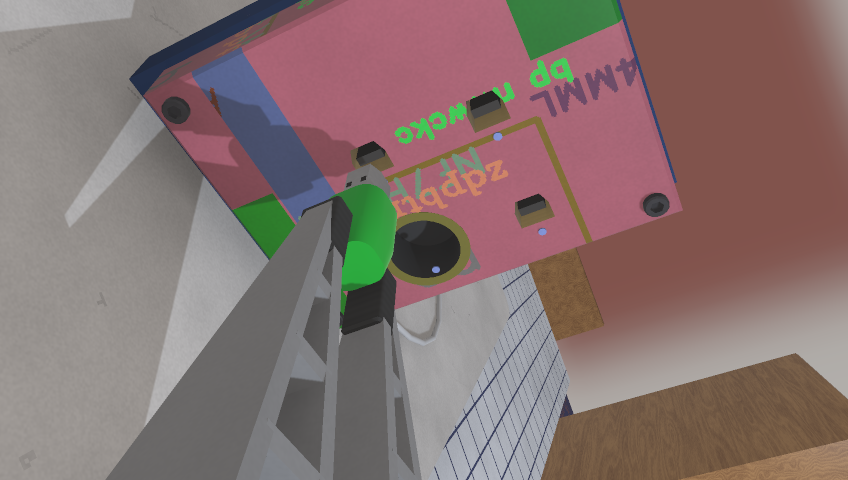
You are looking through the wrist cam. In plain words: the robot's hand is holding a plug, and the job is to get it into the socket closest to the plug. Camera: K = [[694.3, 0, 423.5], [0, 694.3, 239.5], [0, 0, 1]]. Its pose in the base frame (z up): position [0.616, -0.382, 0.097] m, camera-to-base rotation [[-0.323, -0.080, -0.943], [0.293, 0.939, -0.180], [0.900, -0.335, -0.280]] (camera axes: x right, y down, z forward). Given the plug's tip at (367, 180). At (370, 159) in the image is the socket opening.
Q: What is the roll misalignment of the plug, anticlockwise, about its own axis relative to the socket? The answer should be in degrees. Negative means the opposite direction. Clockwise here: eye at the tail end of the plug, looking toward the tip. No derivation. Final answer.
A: 0.0
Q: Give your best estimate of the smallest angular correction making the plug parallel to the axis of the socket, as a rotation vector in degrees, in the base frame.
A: [0, 0, 0]
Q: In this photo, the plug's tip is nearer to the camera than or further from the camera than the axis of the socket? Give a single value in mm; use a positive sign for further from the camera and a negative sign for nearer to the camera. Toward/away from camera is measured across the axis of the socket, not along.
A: 0.2
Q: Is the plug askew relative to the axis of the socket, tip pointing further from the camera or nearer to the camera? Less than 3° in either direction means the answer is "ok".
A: ok
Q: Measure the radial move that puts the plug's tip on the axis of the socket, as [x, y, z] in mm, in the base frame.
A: [0.2, -0.2, -0.1]
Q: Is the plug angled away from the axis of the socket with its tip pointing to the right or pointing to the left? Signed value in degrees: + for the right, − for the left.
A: 0.3
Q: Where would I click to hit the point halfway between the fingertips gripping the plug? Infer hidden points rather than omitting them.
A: (351, 247)
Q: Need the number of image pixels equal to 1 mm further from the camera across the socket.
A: 3.8
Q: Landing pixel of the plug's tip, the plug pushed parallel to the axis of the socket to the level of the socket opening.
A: (370, 160)
